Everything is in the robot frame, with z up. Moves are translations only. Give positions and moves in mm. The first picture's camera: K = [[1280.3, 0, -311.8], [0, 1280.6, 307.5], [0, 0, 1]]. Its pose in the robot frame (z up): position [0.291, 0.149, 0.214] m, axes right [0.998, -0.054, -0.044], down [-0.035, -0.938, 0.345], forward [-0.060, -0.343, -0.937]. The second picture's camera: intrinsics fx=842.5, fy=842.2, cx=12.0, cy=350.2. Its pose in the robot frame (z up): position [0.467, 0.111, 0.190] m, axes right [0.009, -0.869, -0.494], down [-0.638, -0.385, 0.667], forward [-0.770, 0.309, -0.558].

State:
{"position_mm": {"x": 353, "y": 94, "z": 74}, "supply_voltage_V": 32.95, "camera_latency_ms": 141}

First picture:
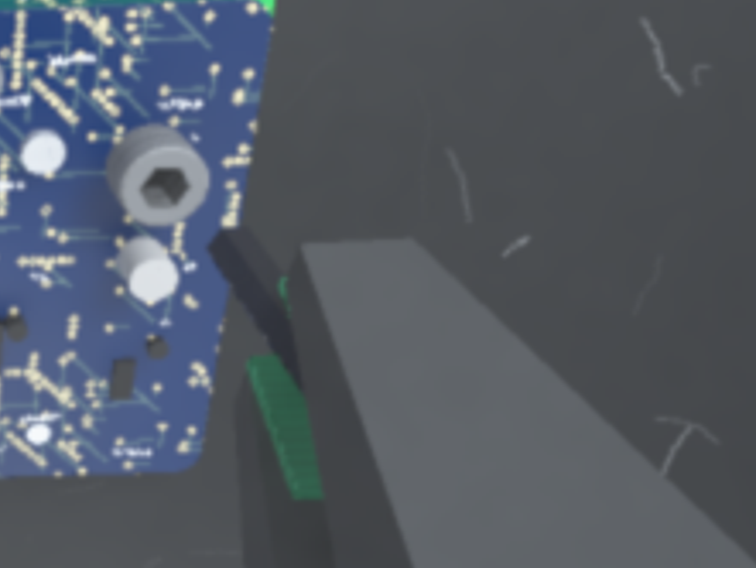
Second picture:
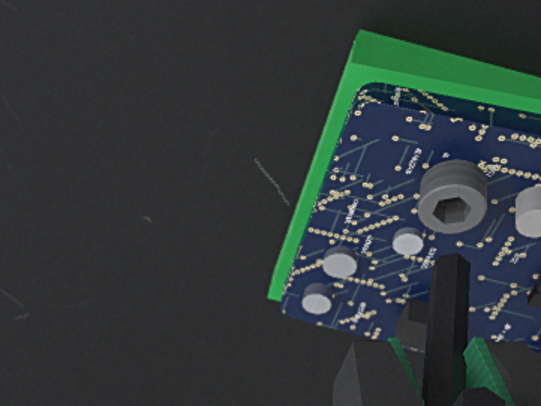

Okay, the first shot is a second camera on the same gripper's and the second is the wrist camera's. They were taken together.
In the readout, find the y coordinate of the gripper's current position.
94 mm
